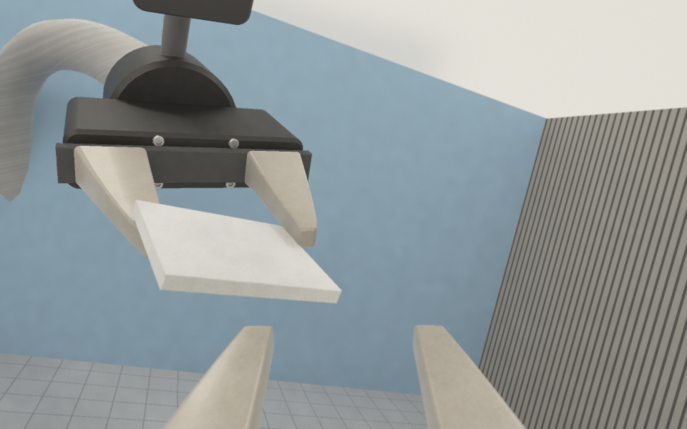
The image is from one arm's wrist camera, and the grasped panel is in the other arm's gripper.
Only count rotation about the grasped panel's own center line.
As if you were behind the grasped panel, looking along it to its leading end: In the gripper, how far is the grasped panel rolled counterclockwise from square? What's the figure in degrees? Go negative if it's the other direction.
14
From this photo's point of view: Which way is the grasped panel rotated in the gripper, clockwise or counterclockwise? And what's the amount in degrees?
Clockwise, 14 deg
